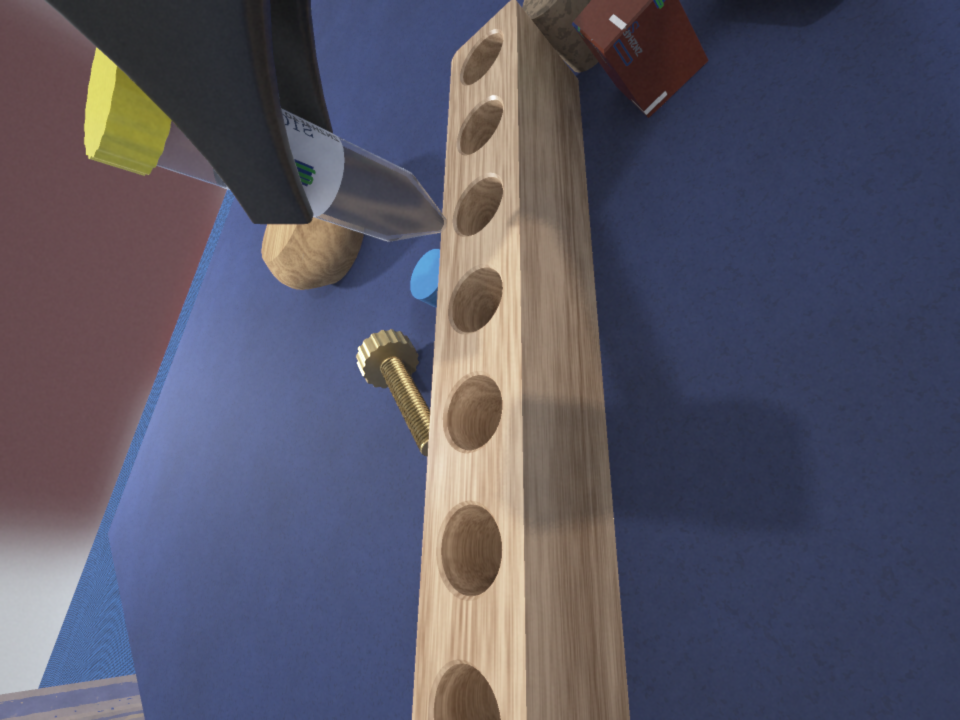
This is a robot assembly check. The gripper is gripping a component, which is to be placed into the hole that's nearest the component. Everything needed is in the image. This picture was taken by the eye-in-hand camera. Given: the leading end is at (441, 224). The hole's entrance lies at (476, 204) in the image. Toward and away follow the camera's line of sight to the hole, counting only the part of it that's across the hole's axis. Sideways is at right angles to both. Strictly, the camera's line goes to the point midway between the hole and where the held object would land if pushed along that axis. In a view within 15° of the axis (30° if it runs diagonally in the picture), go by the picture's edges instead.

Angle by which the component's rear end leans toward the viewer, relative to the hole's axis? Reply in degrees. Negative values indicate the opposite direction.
+11
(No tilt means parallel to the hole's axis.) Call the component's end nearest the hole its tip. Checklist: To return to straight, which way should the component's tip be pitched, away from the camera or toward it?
The tip should be pitched 11° toward the camera.
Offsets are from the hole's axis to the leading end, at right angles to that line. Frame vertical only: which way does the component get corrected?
Toward the top
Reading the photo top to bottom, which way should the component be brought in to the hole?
Toward the top
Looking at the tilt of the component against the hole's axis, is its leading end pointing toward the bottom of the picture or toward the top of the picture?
Up
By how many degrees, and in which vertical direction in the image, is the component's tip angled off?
8° up
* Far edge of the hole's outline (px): (462, 195)
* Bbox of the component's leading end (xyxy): [435, 216, 446, 232]
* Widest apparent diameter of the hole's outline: 66 px
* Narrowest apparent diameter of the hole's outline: 35 px
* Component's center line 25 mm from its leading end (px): (366, 194)
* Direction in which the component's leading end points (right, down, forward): [0.65, 0.07, 0.76]
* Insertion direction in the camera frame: [0.68, 0.28, 0.68]
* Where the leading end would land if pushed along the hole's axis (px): (463, 238)
